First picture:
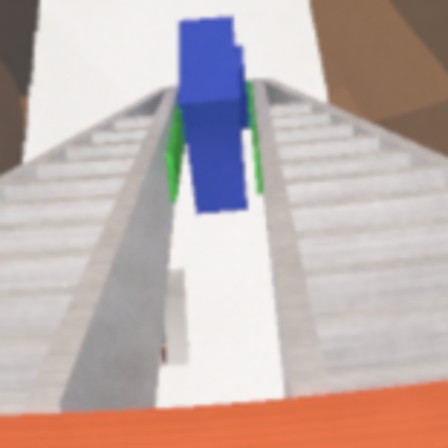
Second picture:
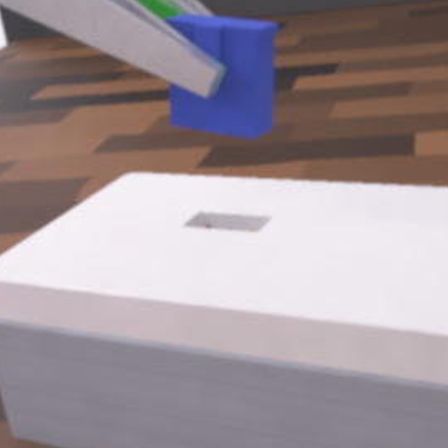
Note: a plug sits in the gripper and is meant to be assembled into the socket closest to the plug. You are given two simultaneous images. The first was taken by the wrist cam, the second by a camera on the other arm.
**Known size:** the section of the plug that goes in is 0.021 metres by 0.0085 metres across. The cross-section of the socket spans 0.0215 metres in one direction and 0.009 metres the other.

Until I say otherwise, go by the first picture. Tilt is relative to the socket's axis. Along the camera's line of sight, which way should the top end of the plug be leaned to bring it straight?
Toward the camera
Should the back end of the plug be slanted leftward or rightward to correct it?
It should be slanted rightward.
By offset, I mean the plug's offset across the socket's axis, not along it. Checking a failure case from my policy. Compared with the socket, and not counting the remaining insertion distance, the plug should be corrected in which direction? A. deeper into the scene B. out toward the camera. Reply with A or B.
B
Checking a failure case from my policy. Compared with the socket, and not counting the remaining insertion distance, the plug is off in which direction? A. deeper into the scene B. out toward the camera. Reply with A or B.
A
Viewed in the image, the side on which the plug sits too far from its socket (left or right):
Right
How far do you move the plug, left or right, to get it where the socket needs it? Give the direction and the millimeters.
10.9 mm left
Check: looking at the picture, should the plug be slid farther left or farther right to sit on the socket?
Farther left
